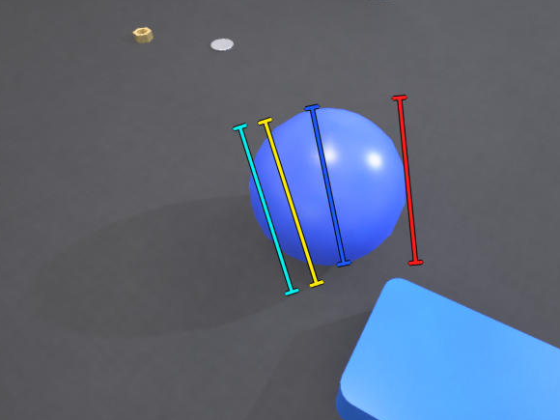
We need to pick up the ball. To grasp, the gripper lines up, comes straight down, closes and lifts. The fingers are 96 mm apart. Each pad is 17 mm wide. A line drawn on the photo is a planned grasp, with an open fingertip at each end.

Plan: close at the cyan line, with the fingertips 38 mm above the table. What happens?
It slips out as the fingers close.
